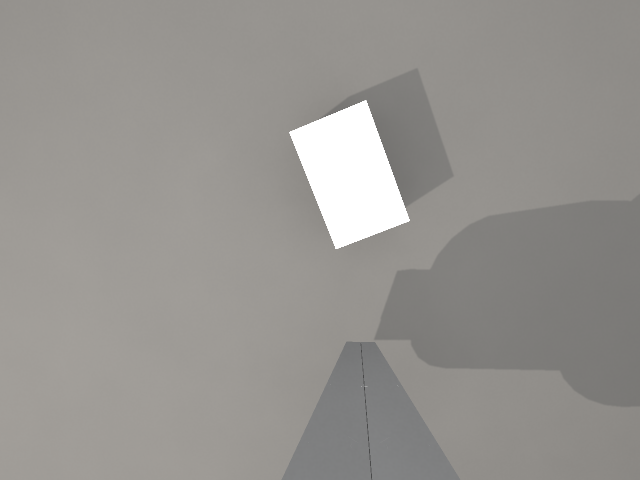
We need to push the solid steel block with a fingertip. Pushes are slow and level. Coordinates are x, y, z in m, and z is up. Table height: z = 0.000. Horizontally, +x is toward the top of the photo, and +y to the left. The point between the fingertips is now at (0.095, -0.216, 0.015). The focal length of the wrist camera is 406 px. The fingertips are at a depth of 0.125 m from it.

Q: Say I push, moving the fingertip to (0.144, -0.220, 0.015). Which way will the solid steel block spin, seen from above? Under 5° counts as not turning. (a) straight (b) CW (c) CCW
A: c

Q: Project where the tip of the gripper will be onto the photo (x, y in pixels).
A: (377, 198)

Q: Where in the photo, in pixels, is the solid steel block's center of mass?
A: (348, 176)

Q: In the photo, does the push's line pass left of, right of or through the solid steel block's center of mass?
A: Right of it

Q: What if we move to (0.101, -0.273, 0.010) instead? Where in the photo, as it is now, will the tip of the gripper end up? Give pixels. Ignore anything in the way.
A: (538, 335)

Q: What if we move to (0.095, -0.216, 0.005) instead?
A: (357, 342)

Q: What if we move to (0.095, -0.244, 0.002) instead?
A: (440, 340)

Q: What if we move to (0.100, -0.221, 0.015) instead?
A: (376, 342)
